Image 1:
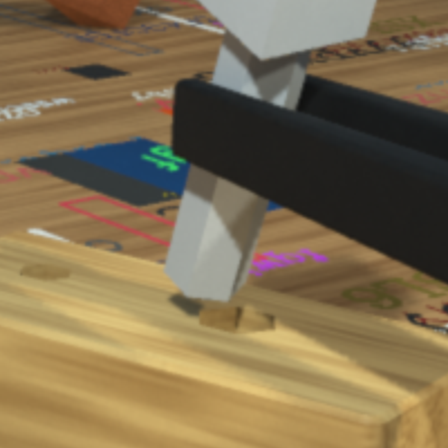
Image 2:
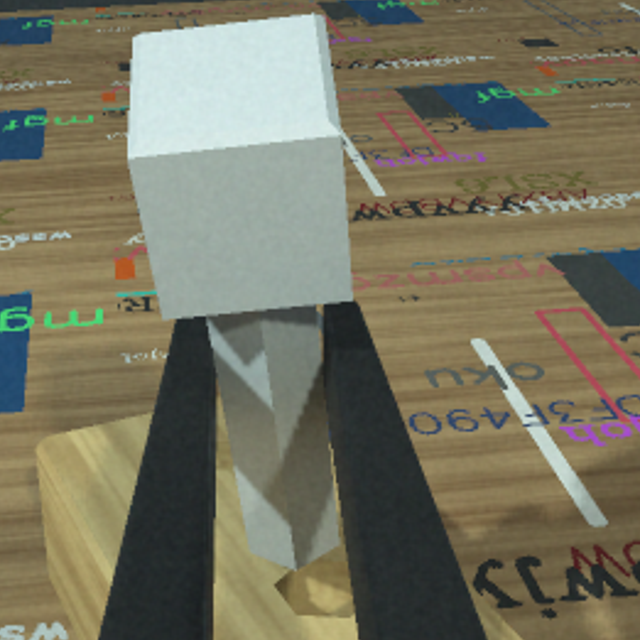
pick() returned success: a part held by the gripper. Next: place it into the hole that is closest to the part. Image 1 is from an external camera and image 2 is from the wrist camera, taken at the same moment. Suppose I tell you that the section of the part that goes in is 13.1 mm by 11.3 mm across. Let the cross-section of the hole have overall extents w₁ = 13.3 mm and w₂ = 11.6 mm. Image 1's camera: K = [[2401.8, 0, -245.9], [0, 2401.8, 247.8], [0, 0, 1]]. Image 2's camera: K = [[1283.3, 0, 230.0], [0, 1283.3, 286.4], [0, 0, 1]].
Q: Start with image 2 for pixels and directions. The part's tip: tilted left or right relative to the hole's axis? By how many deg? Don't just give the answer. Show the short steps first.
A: Tip at (293, 530)
50 mm back along its center line: (253, 245)
If it were straight, that would be at (288, 156)
The difference has a component of 31.8 px left
At about 9.39 px/mm, that's 31.8 / 9.39 = 3.4 mm
Its back end leans asin(3.4 / 50) = 4° that way, so its tip points right
Final answer: Right, 4°
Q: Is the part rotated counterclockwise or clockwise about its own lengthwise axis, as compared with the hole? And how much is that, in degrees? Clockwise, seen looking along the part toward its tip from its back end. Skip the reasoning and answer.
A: Clockwise, 23°
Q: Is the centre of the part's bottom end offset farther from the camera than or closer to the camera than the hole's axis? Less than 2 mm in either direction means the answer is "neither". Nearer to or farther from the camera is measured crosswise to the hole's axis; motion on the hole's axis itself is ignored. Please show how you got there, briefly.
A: Image 2: tip at (293, 530), hole at (325, 587)
Image 1: tip at (203, 280), hole at (237, 320)
Let g be the gap along the axis, d the offset away from image 2's camera, and s the offset to the right in image 2
s ≈ -4.1 mm
In image 2 it looks 7.0 mm out along the axis: 0.8 g + 0.6 d + 0.01 s = 7.0
In image 1 it looks -5.6 mm across the axis (right is positive): -0.59 d + 0.81 s = -5.6
Solving: g = 5.9 mm, d = 3.9 mm
Final answer: Farther
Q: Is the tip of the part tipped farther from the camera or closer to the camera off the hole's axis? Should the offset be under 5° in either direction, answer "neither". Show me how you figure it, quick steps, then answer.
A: If it were straight, the part would be seen about 56° from end-on
It's seen about 35° from end-on
Its back end leans 56 - 35 = 21° closer to the camera, so its tip points farther from the camera
Final answer: Farther
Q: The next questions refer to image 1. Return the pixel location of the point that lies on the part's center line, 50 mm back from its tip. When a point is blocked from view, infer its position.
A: (276, 13)
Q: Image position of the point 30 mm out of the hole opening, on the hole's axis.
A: (250, 135)
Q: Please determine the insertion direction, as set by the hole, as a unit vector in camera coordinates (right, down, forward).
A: [-0.01, 0.95, 0.31]
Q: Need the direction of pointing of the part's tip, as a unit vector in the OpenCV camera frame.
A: [-0.09, 0.78, 0.62]
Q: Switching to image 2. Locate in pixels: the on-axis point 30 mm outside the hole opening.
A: (325, 377)
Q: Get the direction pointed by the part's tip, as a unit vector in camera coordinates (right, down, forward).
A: [0.11, 0.71, 0.70]
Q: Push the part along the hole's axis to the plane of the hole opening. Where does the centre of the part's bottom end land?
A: (294, 569)
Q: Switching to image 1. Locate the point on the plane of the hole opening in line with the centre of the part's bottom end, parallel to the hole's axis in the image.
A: (201, 316)
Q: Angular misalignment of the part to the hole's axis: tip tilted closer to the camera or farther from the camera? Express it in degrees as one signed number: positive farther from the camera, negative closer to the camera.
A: 20
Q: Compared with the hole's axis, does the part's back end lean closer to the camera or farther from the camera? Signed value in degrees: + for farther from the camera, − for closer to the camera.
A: -20
